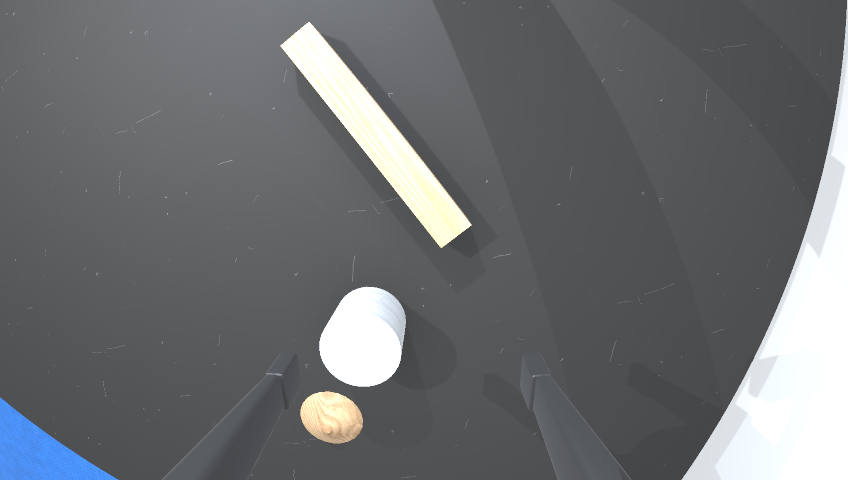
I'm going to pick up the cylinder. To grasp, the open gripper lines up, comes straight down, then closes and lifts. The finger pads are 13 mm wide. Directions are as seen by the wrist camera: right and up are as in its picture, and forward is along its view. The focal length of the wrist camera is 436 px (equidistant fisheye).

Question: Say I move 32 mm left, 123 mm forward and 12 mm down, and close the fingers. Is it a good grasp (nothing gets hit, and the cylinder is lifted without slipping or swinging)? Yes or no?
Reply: Yes

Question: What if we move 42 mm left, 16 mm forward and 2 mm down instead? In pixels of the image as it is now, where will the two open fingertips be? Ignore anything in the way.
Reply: (227, 358) and (420, 366)

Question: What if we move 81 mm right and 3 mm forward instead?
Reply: (491, 370) and (682, 355)

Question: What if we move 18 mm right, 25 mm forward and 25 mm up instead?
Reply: (350, 304) and (549, 301)

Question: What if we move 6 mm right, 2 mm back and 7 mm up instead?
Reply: (311, 357) and (537, 356)

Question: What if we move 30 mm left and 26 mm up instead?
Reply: (232, 308) and (449, 311)

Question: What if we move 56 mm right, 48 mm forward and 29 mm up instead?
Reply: (430, 289) and (602, 285)
